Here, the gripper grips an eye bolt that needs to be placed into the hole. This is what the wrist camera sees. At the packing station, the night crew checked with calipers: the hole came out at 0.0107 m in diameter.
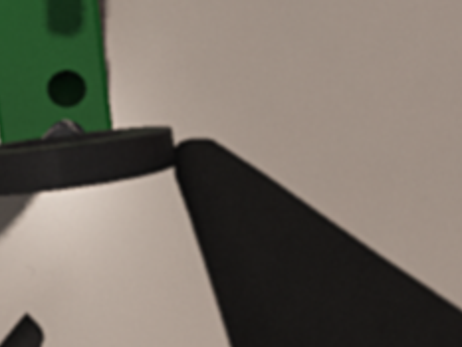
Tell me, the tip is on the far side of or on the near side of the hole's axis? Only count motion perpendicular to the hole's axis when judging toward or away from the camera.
Far side

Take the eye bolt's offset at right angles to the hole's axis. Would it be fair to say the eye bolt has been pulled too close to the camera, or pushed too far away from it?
pushed

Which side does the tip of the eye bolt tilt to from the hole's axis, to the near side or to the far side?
Far side

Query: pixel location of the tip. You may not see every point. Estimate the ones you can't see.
[66, 141]

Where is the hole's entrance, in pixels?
[66, 88]

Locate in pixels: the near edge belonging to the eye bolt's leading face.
[66, 120]

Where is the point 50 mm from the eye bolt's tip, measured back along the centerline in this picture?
[61, 159]

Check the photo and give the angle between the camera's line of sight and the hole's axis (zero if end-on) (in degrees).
19°

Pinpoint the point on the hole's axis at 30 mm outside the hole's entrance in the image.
[67, 132]

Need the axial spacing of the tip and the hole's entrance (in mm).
25.4 mm

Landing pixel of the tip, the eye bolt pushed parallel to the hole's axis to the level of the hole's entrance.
[65, 102]
